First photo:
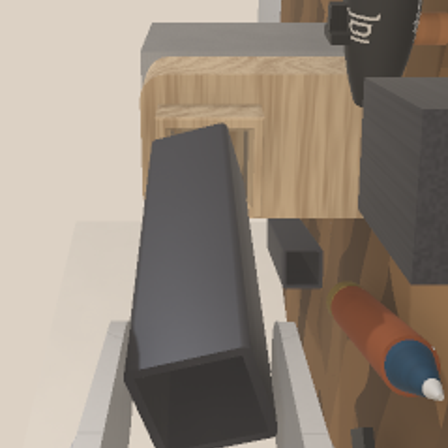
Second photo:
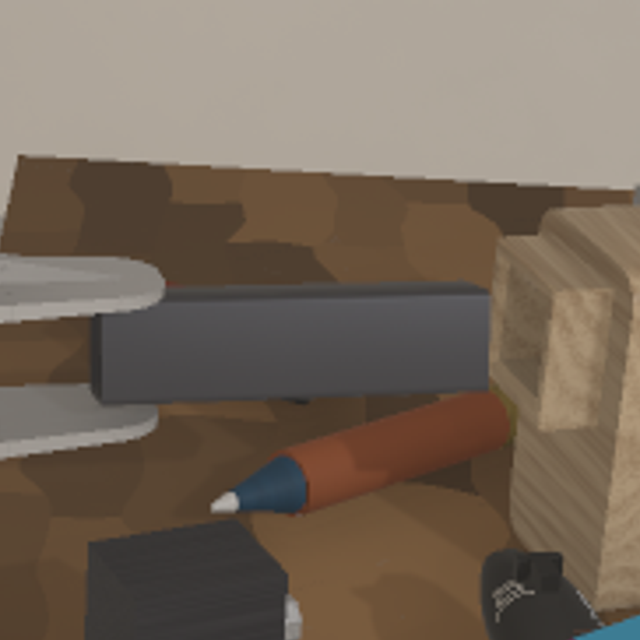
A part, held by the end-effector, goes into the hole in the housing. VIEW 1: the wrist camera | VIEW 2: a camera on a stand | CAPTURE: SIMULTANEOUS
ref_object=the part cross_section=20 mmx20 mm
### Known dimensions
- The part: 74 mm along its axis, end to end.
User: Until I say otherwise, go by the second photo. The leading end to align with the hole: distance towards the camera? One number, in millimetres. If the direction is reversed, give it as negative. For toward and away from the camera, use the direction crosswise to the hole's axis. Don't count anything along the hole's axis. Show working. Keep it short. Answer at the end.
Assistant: The second photo: leading end at [475, 335], hole at [517, 332]
The first photo: leading end at [198, 164], hole at [209, 169]
Let g be the gap along the axis, d the offset away from the second photo's camera, and s the offset downward in the second photo
s ≈ 0.0 mm
In the second photo it looks 8.3 mm out along the axis: 0.92 g + 0.4 d = 8.3
In the first photo it looks -1.3 mm out along the axis: 0.4 g + 0.85 d - 0.35 s = -1.3
Solving: g = 12.2 mm, d = -7.3 mm
Answer: -7.3

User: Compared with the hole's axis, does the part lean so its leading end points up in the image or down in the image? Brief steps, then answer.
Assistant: Leading end at [475, 335]
50 mm back along its center line: [223, 342]
If it were straight, that would be at [230, 351]
The difference has a component of 9.2 px up in the image
At about 5.28 px/mm, that's 9.2 / 5.28 = 1.7 mm
Its tail end leans asin(1.7 / 50) = 2° that way, so its leading end points down in the image
Answer: down

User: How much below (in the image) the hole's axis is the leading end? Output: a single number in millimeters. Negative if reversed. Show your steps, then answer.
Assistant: Leading end at [475, 335], hole at [517, 332]
Gap along the axis ≈ 12.2 mm
Pushed straight in, it lands at [532, 331]
Its miss has a component of 0.2 px up in the image
Scale that way ≈ 4.99 px/mm
Offset = 0.2 / 4.99 = 0.0 mm
Answer: 0.0

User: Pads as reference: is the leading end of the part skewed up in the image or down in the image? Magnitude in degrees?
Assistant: 1° up

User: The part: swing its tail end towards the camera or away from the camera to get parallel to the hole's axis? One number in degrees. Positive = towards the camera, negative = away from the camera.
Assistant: 7

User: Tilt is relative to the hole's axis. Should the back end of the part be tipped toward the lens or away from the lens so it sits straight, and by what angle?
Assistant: Toward the lens, 7°

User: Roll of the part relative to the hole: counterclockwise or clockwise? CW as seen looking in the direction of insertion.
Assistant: counterclockwise

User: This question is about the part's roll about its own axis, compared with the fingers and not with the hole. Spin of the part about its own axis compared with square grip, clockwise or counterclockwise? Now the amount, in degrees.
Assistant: 16° counterclockwise

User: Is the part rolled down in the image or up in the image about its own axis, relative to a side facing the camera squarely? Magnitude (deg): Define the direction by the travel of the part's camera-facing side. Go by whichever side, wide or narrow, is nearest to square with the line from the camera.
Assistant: 8° down
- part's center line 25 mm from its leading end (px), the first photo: [199, 220]
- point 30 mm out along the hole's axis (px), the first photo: [211, 220]
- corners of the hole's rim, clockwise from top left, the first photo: [170, 133], [249, 133], [247, 204], [171, 204]
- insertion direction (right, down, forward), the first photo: [0.01, -0.32, 0.95]
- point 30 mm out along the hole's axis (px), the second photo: [377, 341]
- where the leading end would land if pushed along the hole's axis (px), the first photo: [198, 147]

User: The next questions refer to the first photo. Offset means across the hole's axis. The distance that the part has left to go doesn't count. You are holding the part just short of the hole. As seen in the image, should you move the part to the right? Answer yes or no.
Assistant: Yes

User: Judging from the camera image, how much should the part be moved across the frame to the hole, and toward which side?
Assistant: 3.0 mm toward the right

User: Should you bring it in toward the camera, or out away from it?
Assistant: Out away from it

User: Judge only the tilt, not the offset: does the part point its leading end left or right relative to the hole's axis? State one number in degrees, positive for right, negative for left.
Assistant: -1
